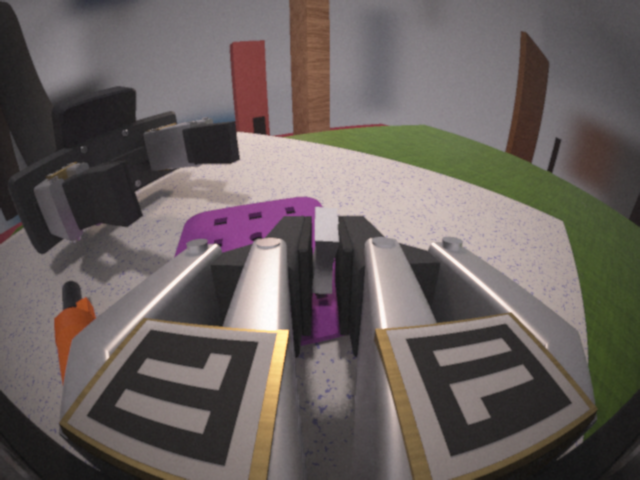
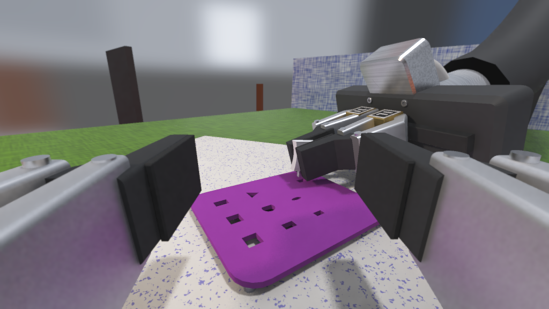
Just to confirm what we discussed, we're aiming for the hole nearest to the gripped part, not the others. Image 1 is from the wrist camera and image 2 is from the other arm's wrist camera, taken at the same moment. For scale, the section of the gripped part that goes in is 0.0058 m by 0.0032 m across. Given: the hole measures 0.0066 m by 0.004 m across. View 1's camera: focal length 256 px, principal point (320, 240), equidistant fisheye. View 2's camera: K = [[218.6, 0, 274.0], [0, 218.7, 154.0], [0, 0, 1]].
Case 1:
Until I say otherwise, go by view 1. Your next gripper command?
Swing the gripped part's back end 4° to the left and 4° further from the camera, pivoting on its tip. Turn it 15° anticlockwise, as seen from its back end. Then push it straight in.
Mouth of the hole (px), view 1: (319, 291)
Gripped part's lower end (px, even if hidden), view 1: (320, 285)
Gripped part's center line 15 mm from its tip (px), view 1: (323, 253)
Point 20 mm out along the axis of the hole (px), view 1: (319, 247)
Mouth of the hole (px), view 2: (301, 180)
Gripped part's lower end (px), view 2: (301, 176)
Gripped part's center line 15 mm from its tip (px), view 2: (303, 156)
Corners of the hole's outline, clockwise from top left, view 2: (296, 180), (303, 178), (306, 180), (299, 182)
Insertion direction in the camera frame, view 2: [-0.02, 0.96, 0.29]
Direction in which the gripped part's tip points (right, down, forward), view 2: [-0.06, 0.98, 0.21]
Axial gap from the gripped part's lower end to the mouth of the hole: 3.1 mm
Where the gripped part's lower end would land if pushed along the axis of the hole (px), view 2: (301, 180)
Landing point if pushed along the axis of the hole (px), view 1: (320, 291)
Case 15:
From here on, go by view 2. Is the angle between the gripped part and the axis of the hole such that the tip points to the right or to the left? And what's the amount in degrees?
1° left
